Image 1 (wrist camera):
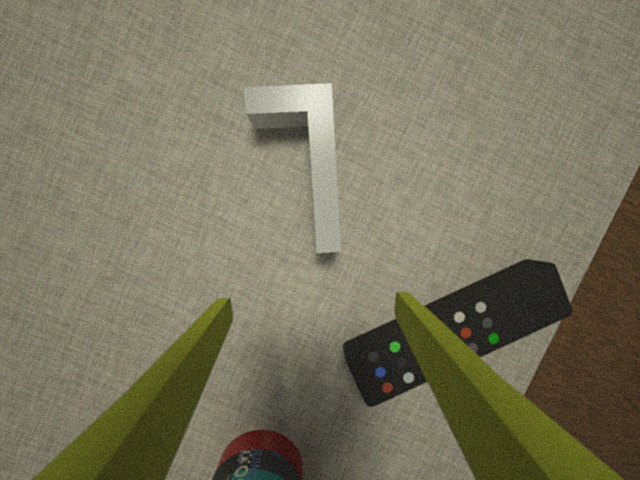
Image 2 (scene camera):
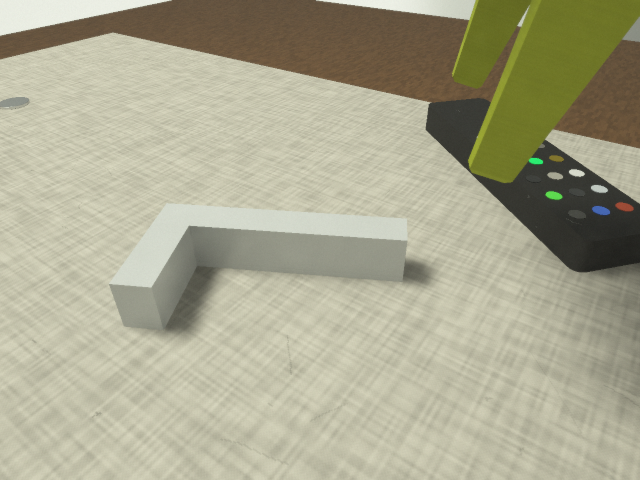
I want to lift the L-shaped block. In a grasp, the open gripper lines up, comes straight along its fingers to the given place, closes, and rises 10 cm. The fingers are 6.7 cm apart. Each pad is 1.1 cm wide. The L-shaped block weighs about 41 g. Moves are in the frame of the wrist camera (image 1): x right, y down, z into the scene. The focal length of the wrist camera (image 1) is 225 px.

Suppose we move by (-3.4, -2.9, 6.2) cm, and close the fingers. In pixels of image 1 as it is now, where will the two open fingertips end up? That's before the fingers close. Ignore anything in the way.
(217, 238) and (315, 235)

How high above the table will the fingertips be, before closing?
0.7 cm

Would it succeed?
No.
